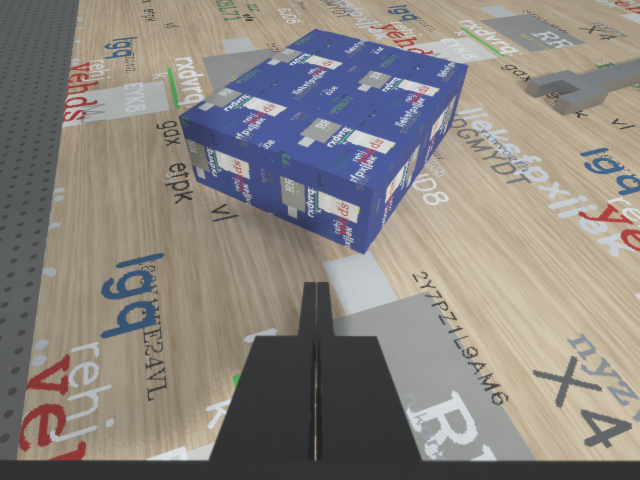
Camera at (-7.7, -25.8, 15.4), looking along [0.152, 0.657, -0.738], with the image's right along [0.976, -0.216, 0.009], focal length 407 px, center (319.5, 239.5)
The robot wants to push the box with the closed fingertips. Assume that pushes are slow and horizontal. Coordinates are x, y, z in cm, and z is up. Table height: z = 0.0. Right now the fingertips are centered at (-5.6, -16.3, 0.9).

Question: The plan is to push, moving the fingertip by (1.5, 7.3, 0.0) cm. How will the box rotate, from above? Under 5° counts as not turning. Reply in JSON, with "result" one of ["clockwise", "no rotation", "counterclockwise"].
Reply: {"result": "no rotation"}

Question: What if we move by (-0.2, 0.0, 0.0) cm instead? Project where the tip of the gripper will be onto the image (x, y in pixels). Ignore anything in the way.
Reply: (312, 303)

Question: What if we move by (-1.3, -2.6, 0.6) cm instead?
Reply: (296, 357)

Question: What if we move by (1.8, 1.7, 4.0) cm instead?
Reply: (352, 202)
